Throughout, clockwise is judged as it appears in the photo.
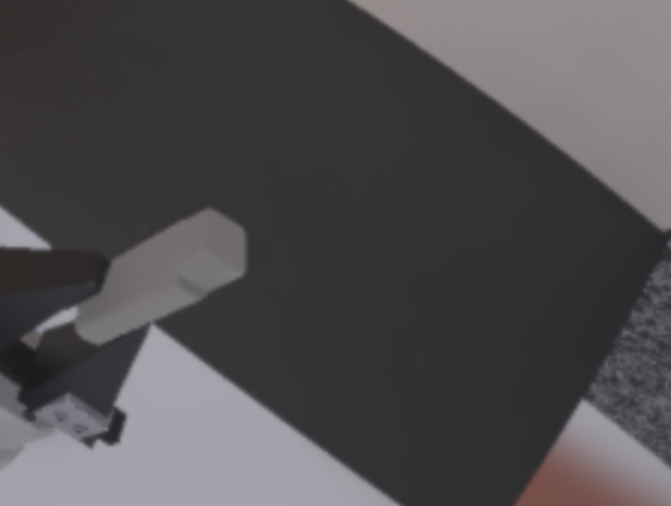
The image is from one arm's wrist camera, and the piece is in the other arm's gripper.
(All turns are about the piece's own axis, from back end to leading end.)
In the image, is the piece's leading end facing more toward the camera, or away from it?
Toward
